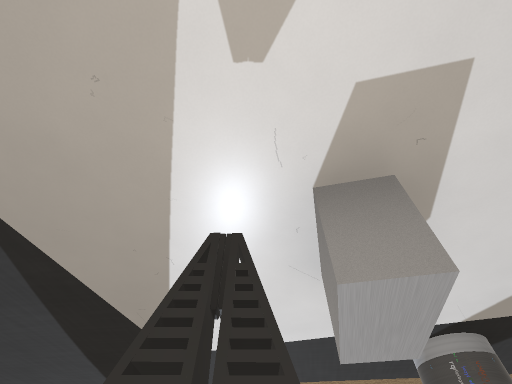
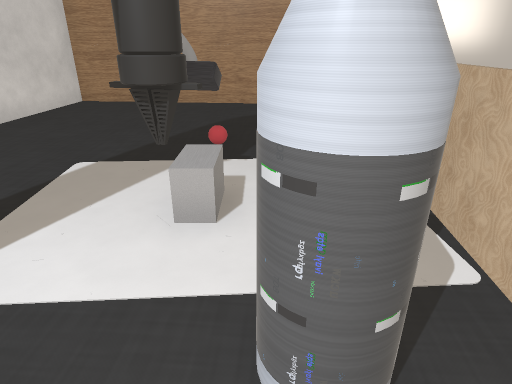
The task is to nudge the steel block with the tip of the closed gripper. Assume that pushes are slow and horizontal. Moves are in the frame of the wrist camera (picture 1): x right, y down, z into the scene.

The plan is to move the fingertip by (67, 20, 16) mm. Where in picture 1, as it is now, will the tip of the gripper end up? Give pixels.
(404, 283)

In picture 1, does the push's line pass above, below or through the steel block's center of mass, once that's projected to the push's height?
Above it

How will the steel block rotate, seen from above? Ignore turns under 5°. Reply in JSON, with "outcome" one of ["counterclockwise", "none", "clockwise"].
{"outcome": "clockwise"}
